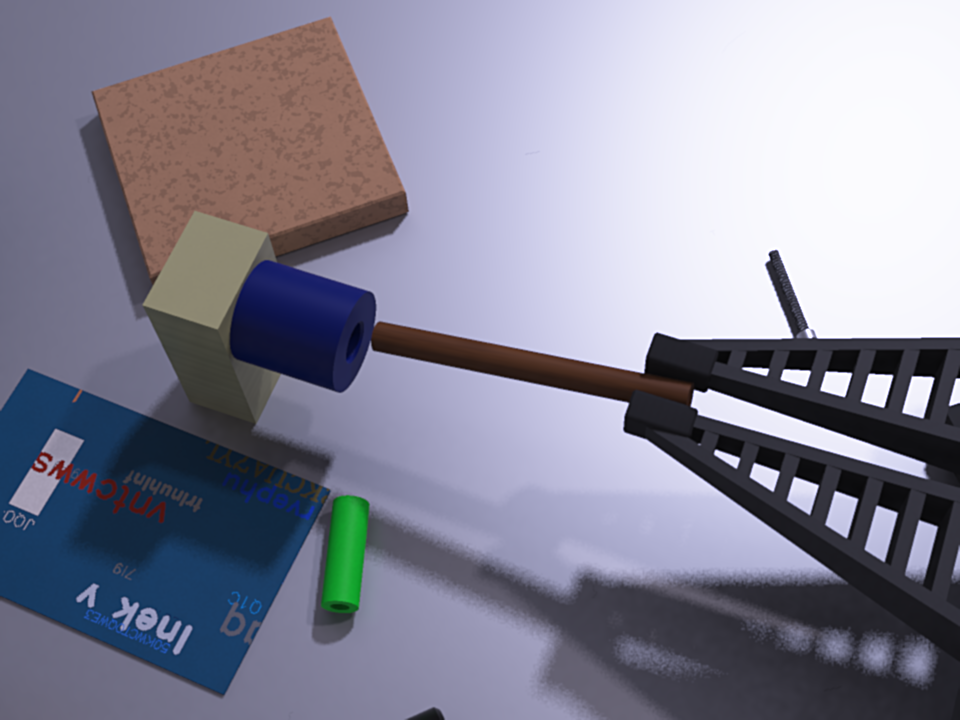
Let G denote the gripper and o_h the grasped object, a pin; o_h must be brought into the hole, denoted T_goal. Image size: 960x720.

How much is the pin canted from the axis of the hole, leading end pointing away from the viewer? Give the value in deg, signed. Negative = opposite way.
6

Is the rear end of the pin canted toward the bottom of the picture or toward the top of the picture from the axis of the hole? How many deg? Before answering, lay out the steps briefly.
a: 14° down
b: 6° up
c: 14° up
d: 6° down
Leading end at (377, 336)
50 mm back along its center line: (588, 378)
If it were straight, that would be at (586, 402)
The difference has a component of 23.0 px toward the top of the picture
At about 4.59 px/mm, that's 23.0 / 4.59 = 5.0 mm
Its rear end leans asin(5.0 / 50) = 6° that way, so its leading end points toward the bottom of the picture
Final answer: b
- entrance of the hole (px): (355, 342)
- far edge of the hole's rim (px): (360, 343)
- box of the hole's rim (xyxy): [347, 323, 363, 361]
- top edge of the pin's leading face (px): (380, 321)
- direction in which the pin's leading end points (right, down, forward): [-0.93, -0.19, 0.31]

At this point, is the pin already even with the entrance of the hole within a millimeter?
no
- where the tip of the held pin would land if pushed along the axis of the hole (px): (360, 330)
